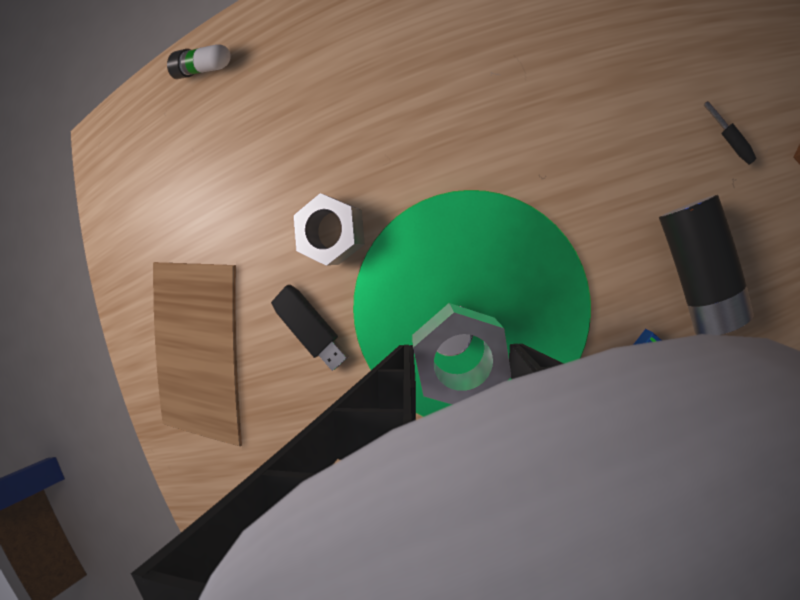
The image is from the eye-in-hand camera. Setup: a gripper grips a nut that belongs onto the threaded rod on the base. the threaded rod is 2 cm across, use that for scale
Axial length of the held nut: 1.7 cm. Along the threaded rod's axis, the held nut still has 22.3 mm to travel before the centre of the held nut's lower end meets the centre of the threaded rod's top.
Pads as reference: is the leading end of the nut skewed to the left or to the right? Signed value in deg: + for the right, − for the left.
0

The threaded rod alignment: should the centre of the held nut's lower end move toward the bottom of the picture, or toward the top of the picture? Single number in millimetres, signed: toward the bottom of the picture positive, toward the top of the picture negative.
-1.3

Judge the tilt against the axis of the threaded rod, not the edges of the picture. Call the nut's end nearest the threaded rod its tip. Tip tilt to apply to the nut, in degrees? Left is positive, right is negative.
-13°

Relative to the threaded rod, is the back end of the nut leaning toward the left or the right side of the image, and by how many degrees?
Toward the right side, 13 degrees

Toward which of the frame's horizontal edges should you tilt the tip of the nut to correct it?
Toward the bottom edge

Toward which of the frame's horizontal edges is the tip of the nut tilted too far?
Toward the top edge
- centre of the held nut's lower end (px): [457, 348]
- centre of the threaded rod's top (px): [449, 334]
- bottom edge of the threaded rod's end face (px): [449, 355]
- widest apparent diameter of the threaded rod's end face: 41 px
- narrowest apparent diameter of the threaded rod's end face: 40 px
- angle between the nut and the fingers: 0°
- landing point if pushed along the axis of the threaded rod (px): [463, 338]
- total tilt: 14°
